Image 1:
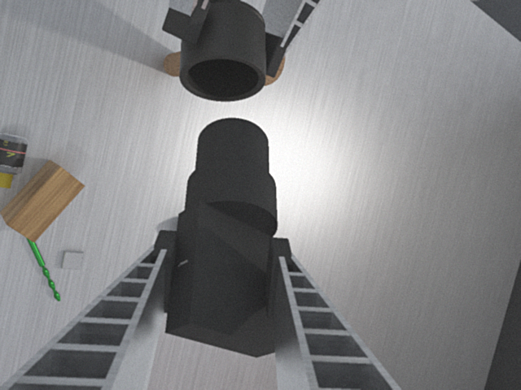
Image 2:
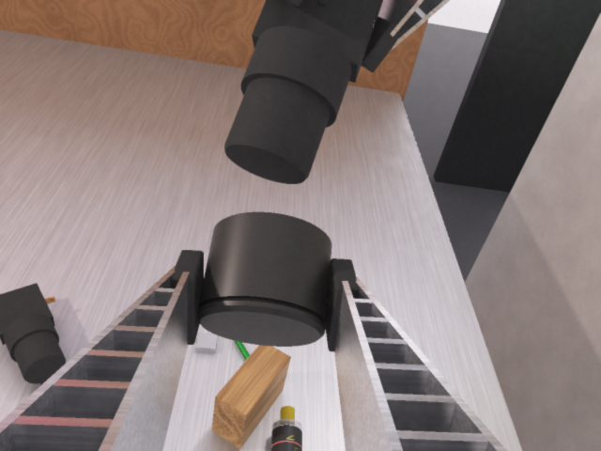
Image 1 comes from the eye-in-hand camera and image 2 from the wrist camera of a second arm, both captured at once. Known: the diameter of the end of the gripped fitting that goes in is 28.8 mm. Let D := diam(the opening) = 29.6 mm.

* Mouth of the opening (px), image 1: (222, 81)
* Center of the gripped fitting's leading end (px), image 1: (233, 141)
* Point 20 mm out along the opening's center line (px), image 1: (222, 124)
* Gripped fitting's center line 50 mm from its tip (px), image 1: (229, 251)
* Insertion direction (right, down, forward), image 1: [-0.01, -0.95, 0.30]
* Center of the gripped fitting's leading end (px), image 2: (265, 165)
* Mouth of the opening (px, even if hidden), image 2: (272, 240)
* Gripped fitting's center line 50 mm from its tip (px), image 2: (313, 35)
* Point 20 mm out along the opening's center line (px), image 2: (280, 183)
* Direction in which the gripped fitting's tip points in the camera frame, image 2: [-0.32, 0.92, -0.23]
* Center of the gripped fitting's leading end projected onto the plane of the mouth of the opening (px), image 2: (254, 237)
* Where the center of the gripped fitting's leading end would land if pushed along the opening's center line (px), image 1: (234, 85)
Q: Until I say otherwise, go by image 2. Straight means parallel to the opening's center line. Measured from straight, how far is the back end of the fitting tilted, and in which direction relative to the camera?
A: 14°, toward the camera
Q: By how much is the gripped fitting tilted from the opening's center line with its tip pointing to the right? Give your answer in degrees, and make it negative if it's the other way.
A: -11
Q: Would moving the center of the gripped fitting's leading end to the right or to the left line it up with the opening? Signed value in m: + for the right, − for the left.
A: 0.0057
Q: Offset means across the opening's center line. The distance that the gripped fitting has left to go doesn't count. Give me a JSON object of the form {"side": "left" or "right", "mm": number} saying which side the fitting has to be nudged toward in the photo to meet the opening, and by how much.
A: {"side": "right", "mm": 5.7}
